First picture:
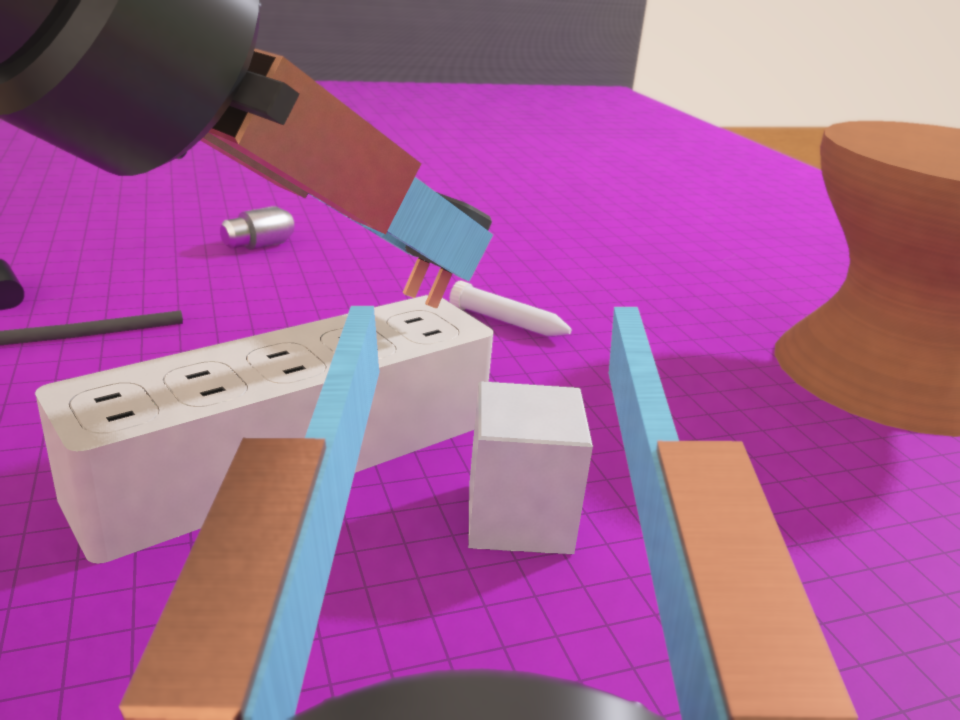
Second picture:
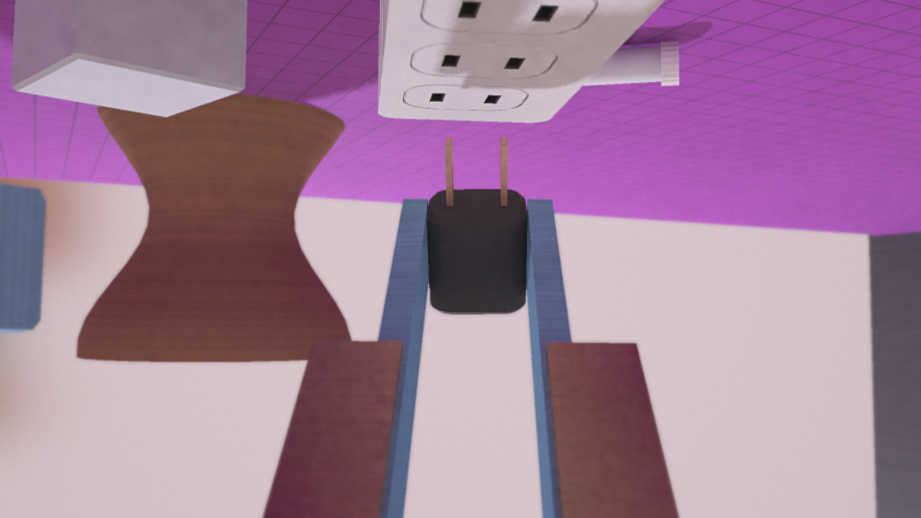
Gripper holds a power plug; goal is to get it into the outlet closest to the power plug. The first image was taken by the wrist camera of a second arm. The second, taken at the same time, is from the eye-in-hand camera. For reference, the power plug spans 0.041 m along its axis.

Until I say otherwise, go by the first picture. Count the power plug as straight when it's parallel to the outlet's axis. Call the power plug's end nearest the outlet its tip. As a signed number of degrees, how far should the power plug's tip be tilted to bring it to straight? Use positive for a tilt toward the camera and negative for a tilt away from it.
-22°

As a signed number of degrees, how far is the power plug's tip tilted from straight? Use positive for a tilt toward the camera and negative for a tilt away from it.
+22°

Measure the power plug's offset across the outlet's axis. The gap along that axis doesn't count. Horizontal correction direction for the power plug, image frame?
right

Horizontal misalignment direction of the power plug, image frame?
left

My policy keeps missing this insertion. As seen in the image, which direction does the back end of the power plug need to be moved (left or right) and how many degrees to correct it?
Left, 21 degrees

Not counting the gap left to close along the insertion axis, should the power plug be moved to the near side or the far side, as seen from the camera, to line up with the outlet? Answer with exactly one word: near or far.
near

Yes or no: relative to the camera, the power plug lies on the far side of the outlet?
Yes

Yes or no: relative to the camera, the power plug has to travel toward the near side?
Yes
